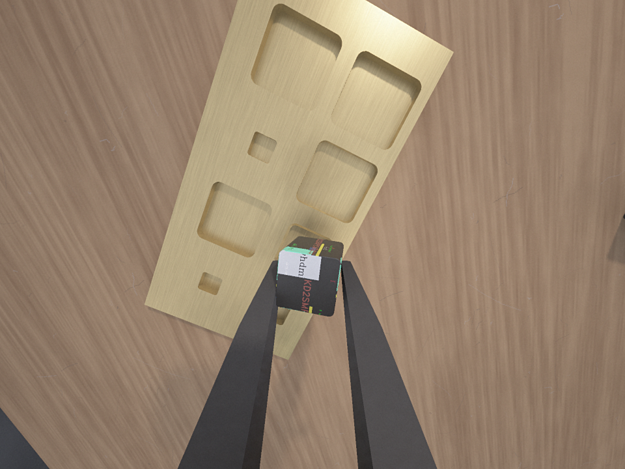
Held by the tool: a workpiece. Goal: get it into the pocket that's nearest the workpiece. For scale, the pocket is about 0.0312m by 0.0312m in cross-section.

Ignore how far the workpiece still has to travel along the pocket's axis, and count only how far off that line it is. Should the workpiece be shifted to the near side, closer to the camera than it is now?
No
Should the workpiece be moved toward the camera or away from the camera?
away from the camera
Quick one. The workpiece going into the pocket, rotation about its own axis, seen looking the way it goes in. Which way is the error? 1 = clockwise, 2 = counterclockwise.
2
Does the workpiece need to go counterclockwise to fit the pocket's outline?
No
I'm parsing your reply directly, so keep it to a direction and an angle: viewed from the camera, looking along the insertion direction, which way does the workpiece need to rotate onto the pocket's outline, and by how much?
clockwise 19°
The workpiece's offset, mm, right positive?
10 mm
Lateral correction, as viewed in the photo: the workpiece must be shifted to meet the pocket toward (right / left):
Left
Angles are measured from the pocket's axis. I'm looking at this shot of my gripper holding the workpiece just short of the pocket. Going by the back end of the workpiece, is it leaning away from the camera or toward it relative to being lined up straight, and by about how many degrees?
Toward the camera, 4°
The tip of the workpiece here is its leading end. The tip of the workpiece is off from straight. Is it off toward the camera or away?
away
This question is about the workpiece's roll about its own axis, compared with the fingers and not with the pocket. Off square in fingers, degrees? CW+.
+6°
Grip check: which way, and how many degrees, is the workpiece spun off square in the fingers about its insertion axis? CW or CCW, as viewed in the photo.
CW 6°
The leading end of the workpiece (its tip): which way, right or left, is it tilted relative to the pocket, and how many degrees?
Right, 10°
